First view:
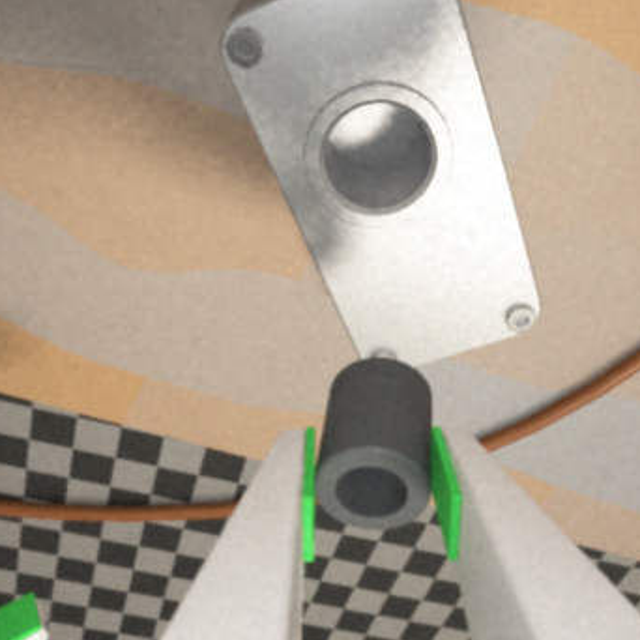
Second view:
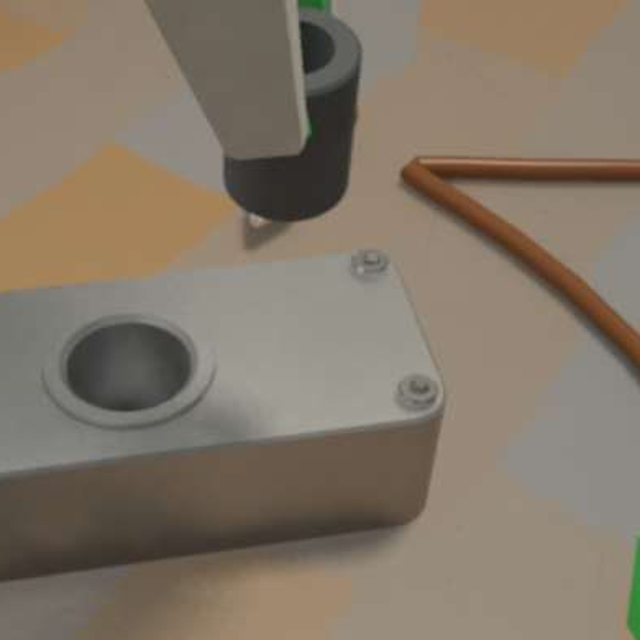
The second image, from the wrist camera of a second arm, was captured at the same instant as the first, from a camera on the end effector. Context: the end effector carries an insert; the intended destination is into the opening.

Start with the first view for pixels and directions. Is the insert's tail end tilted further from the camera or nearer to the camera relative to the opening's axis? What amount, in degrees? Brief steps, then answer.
If it were straight, the insert would be seen about 39° from end-on
It's seen about 40° from end-on
Its tail end leans 40 - 39 = 1° further from the camera, so its leading end points nearer to the camera
Answer: further, 1°
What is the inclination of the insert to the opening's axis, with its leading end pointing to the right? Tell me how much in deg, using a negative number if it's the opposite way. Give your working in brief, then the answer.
Leading end at (380, 398)
20 mm back along its center line: (372, 483)
If it were straight, that would be at (388, 482)
The difference has a component of 16.1 px to the left
At about 6.71 px/mm, that's 16.1 / 6.71 = 2.4 mm
Its tail end leans asin(2.4 / 20) = 7° that way, so its leading end points to the right
Answer: 7
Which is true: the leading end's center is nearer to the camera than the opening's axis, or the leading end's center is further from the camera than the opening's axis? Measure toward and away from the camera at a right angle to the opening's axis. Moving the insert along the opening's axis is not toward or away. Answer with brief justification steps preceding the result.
The first view: leading end at (380, 398), opening at (378, 160)
The second view: leading end at (285, 176), opening at (128, 360)
Let g be the gap along the axis, d the offset away from the first view's camera, and s the offset to the right in the first view
s ≈ -4.5 mm
In the first view it looks 38.7 mm out along the axis: 0.36 g + 0.93 d + 0.04 s = 38.7
In the second view it looks 23.8 mm out along the axis: 0.71 g - 0.13 d + 0.69 s = 23.8
Solving: g = 42.5 mm, d = 25.3 mm
Answer: further
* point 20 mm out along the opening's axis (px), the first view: (384, 202)
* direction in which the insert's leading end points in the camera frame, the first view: [0.11, -0.61, 0.79]
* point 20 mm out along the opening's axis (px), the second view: (120, 270)
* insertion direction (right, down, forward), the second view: [-0.01, 0.66, 0.75]
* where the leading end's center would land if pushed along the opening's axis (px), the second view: (276, 388)
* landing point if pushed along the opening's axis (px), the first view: (369, 275)
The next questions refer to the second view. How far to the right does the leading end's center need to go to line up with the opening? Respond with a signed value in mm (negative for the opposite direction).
-24.7
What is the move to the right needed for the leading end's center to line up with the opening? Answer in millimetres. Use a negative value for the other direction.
-24.7
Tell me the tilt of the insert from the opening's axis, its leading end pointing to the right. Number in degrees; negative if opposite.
0
